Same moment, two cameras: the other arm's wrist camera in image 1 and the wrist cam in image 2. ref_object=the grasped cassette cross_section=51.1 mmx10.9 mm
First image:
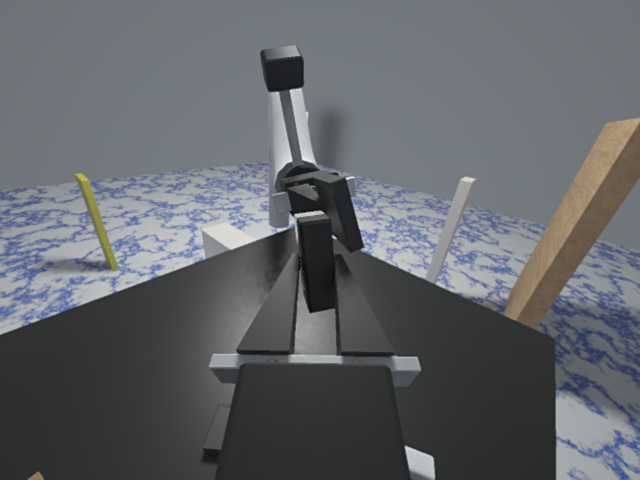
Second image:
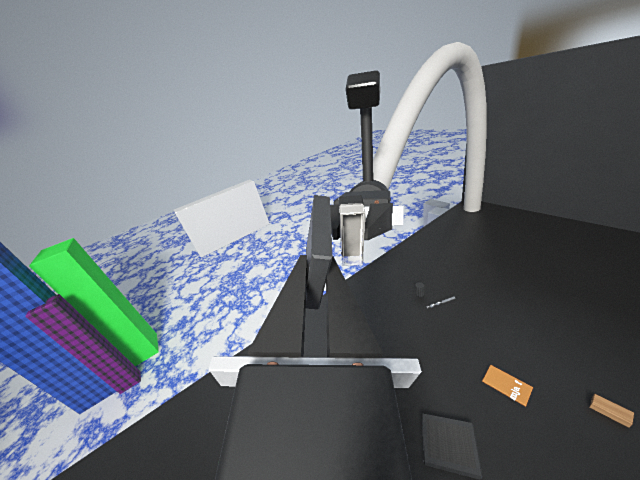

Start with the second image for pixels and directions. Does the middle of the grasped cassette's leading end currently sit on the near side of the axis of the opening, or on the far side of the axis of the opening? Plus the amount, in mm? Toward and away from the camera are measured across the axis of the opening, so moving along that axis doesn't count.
Near side, 22.5 mm

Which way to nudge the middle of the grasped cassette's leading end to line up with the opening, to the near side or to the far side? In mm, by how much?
Far side, 22.5 mm

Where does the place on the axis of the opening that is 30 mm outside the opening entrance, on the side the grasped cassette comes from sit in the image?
(356, 270)

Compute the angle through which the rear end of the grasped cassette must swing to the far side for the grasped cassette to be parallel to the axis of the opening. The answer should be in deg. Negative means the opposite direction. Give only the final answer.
0

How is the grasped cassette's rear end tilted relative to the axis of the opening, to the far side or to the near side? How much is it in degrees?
0 deg

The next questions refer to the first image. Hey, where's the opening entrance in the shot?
(312, 255)

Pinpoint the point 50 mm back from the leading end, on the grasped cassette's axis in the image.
(329, 205)

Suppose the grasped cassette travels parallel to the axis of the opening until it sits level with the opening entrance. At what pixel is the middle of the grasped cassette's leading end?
(349, 217)

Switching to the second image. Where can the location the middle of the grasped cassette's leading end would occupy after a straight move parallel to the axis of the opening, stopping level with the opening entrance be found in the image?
(316, 222)

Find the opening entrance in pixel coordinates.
(352, 241)

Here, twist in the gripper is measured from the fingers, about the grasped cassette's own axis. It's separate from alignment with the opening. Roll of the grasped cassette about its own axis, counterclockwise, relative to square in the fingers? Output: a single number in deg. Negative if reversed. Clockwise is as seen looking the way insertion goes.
-7

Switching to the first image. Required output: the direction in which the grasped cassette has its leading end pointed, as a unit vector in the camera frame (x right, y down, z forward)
[0.21, 0.30, -0.93]

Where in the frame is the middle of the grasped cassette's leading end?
(348, 217)

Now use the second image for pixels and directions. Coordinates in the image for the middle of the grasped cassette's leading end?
(316, 223)

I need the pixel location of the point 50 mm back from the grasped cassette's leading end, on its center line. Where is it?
(316, 275)

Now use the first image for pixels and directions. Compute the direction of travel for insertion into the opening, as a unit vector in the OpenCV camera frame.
[0.21, 0.30, -0.93]

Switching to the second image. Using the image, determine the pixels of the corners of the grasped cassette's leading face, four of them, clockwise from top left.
(315, 195), (327, 196), (318, 246), (307, 245)

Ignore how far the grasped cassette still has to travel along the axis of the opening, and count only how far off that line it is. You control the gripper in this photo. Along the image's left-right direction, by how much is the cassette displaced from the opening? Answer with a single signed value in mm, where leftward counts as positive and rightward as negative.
+26.9 mm

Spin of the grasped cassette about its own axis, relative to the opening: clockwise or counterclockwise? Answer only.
Clockwise

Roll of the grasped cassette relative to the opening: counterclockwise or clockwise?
Clockwise

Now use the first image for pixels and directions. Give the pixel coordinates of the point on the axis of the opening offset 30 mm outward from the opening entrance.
(304, 241)

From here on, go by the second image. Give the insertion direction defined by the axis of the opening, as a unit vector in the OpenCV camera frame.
[0.01, -0.69, 0.73]

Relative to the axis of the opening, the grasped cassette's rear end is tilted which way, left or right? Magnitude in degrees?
0 deg

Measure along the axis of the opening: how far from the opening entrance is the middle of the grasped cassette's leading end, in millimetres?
0.5 mm
